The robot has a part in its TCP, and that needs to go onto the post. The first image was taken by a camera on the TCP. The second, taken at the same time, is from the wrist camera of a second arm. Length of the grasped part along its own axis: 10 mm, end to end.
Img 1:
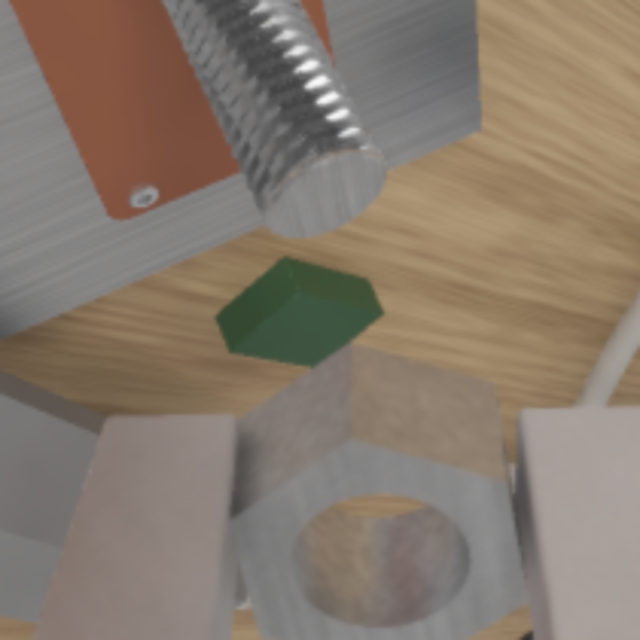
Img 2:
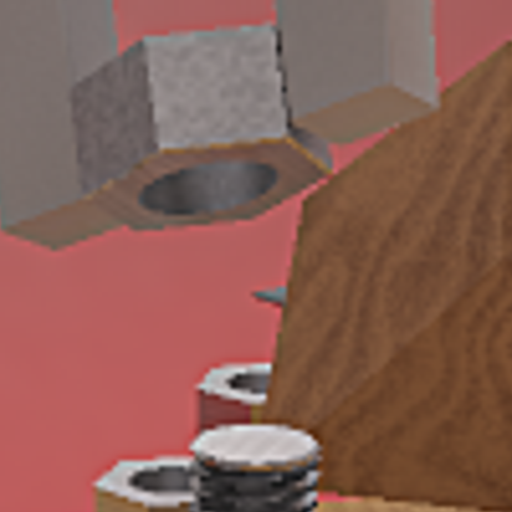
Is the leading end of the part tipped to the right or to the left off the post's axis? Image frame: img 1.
right
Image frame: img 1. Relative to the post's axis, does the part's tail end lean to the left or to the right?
left
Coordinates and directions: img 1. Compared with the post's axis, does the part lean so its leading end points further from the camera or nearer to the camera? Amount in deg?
further, 30°
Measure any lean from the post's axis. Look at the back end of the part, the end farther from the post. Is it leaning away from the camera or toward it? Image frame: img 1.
Toward it
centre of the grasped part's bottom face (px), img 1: (378, 455)
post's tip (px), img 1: (328, 198)
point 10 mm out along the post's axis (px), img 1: (376, 294)
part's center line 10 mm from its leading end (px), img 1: (380, 560)
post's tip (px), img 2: (255, 443)
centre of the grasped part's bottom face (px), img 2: (208, 188)
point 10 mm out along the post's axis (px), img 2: (259, 333)
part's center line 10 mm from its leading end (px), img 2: (194, 78)
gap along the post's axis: 22.3 mm
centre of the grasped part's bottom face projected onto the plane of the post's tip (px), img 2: (201, 435)
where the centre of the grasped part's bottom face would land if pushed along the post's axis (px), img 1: (270, 220)
